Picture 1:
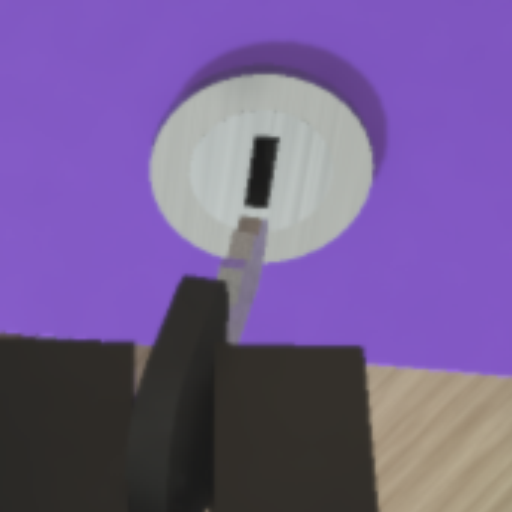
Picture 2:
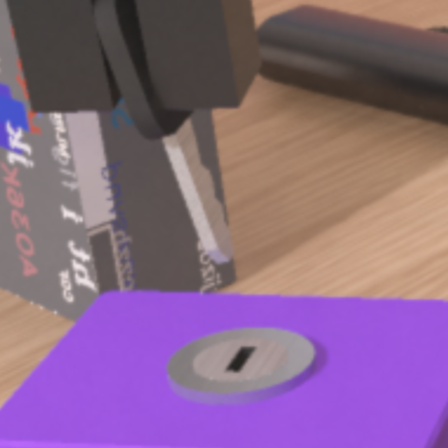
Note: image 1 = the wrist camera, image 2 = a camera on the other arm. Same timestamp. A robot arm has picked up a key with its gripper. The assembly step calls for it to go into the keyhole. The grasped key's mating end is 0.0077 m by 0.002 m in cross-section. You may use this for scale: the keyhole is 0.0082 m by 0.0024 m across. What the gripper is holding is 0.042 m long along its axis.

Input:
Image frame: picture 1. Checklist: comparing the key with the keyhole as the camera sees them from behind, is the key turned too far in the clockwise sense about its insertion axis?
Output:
No

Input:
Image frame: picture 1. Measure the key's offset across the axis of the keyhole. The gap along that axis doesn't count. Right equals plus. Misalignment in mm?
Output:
-1 mm

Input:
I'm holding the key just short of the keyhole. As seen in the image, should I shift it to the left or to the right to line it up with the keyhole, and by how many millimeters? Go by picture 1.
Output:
To the right, 1 mm

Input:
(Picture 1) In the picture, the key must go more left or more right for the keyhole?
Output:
More right

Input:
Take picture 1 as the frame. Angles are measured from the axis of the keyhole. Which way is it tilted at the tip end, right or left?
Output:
right

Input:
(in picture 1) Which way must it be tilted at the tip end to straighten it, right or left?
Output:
left

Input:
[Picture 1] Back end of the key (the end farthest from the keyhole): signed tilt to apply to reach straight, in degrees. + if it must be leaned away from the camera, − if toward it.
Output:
3°

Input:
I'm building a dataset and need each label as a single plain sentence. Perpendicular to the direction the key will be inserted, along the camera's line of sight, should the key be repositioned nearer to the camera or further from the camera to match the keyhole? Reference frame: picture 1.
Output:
It should be repositioned further from the camera.

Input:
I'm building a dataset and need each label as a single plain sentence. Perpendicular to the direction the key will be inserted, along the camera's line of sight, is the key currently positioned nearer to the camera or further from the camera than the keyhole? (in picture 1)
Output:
It is positioned nearer to the camera.

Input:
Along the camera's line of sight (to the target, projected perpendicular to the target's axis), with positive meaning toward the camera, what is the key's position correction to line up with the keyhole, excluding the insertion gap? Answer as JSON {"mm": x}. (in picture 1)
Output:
{"mm": -3}
